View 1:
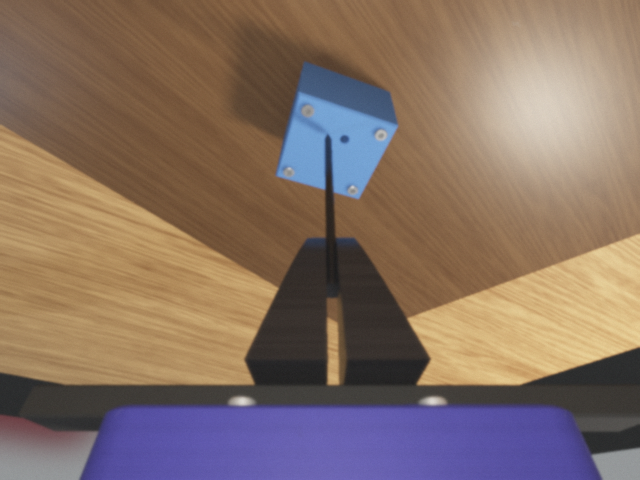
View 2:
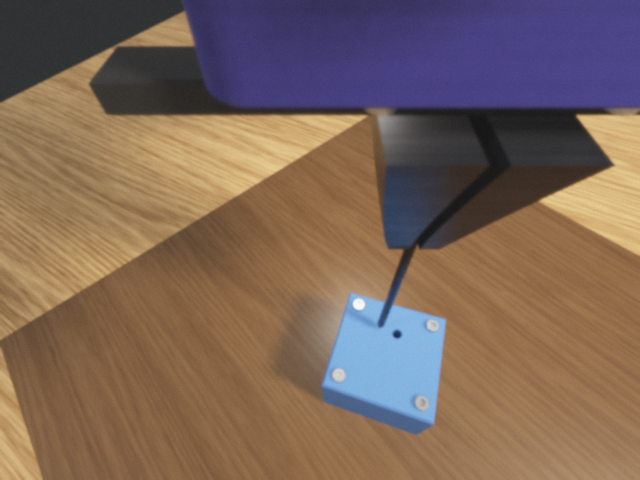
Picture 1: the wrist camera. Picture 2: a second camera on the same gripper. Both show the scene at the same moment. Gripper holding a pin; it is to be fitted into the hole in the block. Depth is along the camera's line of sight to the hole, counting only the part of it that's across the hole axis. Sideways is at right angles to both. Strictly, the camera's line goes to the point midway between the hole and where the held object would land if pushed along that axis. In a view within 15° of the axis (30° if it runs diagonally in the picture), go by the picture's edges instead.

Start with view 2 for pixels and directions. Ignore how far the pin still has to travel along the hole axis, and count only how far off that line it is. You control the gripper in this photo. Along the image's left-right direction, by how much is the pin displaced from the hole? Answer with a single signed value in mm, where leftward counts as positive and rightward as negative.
+8 mm

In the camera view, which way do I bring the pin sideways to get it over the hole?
To the right

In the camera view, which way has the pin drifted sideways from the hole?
To the left

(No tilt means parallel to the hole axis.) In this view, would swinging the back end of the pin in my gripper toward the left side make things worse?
No

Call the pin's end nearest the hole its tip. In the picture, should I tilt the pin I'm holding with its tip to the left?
No
